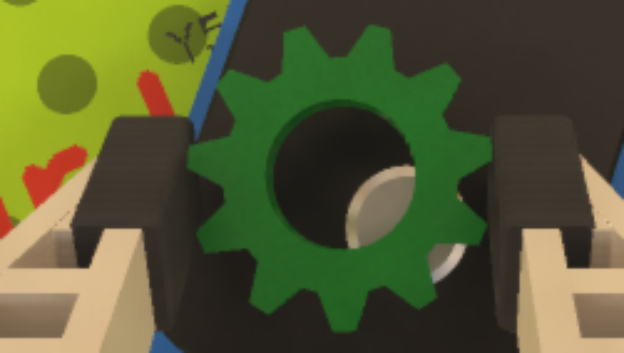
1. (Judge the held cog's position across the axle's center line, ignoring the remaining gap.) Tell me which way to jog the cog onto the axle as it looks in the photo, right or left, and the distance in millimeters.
Right, 6.9 millimeters
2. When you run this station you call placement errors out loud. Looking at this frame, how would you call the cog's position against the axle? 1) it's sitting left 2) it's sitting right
1
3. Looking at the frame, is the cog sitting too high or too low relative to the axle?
Too high
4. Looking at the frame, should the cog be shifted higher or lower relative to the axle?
Lower
